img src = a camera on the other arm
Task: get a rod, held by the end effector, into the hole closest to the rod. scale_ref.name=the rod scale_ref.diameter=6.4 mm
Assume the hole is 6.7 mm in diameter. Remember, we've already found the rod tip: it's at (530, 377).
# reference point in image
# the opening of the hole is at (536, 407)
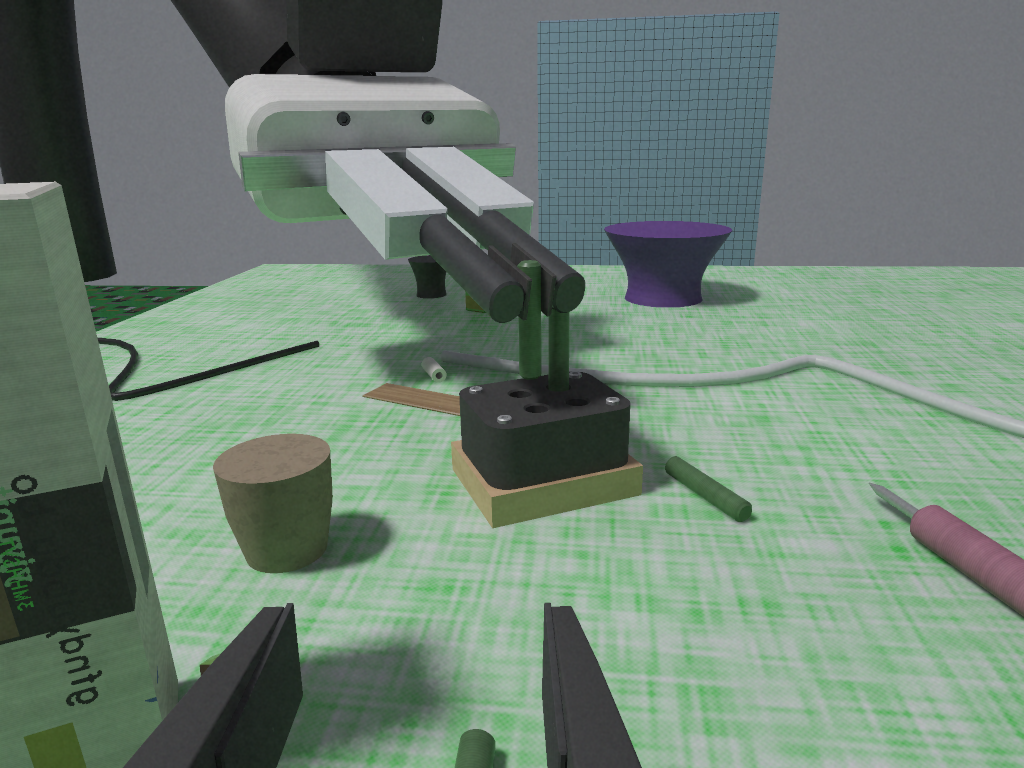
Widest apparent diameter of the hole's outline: 23 px
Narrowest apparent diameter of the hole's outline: 9 px
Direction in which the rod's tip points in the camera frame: [0.02, 0.94, 0.35]
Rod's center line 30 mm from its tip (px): (529, 275)
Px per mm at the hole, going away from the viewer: 1.3

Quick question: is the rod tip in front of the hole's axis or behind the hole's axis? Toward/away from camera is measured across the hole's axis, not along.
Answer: Behind
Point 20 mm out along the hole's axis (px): (536, 341)
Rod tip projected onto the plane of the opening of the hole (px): (530, 403)
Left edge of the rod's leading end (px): (522, 377)
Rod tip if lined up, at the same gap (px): (536, 381)
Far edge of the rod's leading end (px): (530, 374)

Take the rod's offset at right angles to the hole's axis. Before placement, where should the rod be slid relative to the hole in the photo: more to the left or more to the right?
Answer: It should be slid more to the right.

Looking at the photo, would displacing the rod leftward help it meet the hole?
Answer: No
